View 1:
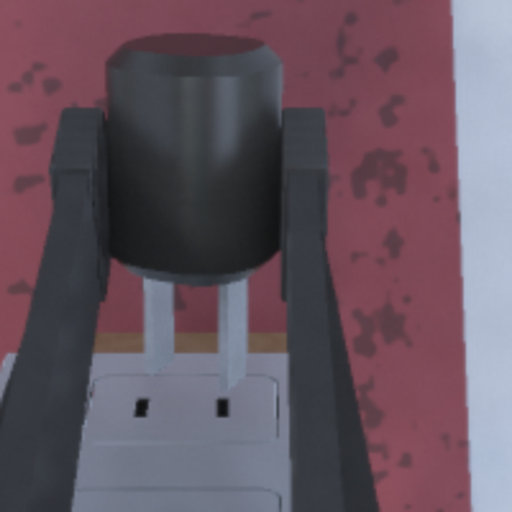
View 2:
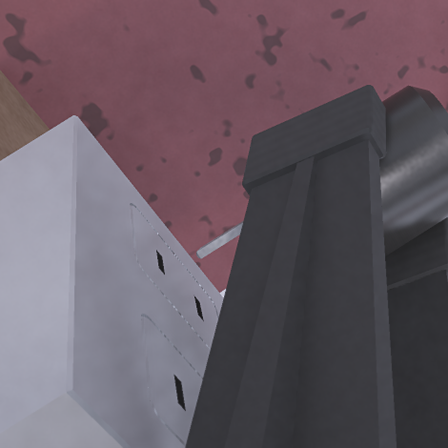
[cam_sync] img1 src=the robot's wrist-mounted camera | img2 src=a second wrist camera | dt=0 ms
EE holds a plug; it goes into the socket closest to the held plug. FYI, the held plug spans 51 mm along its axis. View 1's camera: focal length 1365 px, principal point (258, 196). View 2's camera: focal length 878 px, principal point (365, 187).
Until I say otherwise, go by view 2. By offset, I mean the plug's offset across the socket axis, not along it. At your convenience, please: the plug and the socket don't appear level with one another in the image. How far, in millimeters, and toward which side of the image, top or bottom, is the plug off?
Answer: Toward the bottom, 3 mm
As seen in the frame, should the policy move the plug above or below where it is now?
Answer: Above
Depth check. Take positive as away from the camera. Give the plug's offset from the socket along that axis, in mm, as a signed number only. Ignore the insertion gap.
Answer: -1
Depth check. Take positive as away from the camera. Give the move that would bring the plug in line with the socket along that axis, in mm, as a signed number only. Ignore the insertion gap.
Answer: +1
